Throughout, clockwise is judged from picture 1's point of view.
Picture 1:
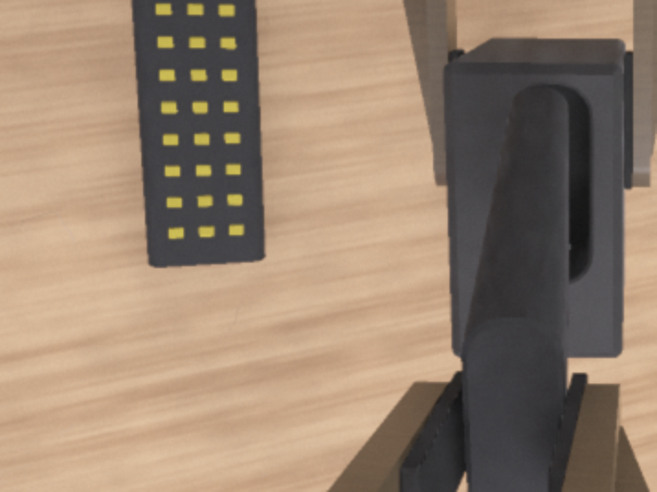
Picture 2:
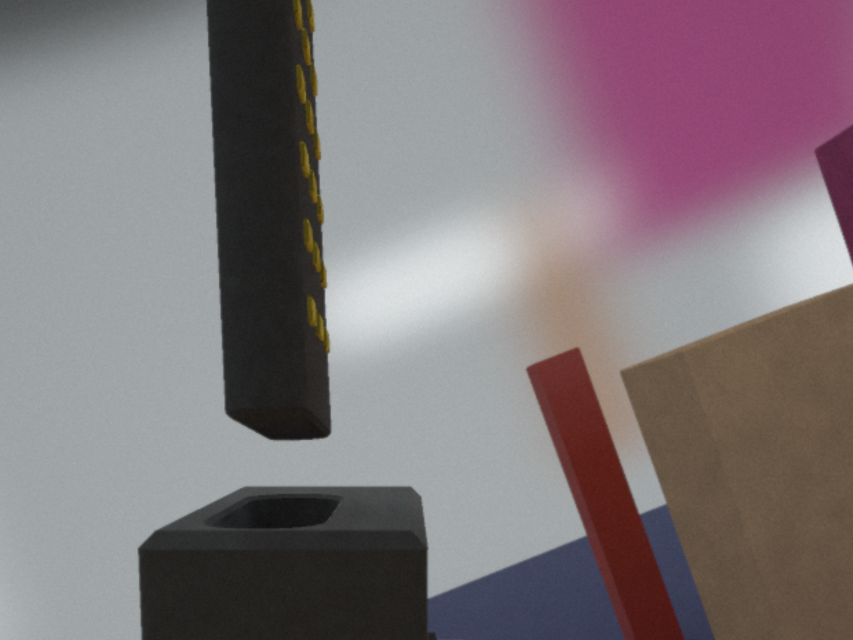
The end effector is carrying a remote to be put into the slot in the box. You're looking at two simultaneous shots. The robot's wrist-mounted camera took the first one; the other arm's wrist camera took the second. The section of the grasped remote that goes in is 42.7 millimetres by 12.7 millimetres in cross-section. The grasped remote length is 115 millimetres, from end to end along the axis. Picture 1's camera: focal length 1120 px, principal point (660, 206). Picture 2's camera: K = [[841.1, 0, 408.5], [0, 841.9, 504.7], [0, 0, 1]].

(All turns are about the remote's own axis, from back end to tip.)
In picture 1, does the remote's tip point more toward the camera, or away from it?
Away

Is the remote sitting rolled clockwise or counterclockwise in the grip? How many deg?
0°
